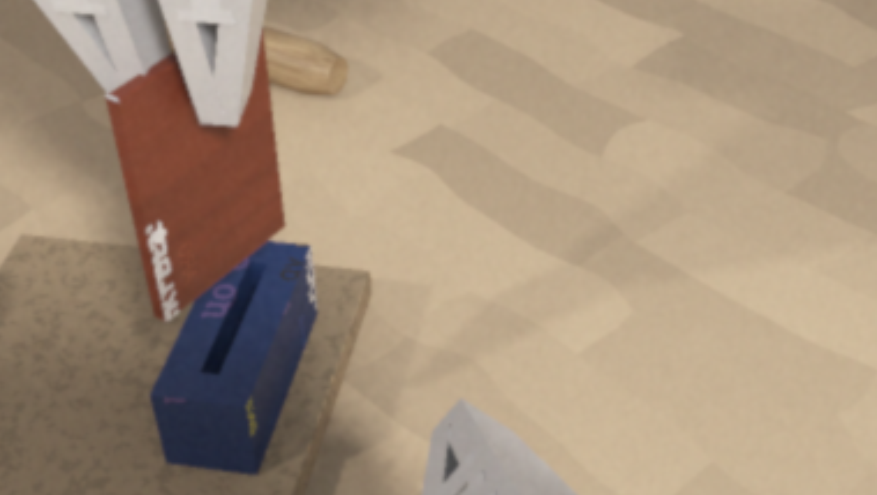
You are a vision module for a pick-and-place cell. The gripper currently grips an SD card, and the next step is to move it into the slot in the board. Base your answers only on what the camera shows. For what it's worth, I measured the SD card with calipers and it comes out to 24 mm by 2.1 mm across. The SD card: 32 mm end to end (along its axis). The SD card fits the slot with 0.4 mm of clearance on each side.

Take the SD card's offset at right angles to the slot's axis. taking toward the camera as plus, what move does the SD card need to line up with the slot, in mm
-6.7 mm

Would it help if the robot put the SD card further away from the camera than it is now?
Yes

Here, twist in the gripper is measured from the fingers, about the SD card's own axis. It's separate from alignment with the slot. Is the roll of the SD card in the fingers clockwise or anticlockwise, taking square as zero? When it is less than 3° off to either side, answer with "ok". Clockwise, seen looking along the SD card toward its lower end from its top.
clockwise

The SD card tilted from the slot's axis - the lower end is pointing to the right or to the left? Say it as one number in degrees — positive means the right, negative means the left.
0

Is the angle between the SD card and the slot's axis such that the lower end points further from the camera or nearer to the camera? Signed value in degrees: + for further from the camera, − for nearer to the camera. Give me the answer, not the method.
0

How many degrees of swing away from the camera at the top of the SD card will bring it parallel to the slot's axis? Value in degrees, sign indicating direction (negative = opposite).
0

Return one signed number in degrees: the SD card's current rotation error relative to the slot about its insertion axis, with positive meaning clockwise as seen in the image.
24

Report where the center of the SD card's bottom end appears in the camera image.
(222, 271)

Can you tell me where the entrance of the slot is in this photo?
(235, 315)

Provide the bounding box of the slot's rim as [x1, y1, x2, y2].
[199, 261, 267, 374]

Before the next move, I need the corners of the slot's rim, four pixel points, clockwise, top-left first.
(249, 261), (267, 263), (219, 374), (199, 372)

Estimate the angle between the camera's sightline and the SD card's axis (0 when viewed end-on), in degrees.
52

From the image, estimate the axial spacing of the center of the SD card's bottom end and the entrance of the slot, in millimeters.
13.5

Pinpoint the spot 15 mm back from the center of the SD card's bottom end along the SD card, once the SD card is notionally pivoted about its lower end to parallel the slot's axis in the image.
(206, 175)

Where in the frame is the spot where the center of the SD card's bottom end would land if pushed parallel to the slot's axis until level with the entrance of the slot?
(235, 346)

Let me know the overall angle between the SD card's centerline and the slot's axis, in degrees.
0
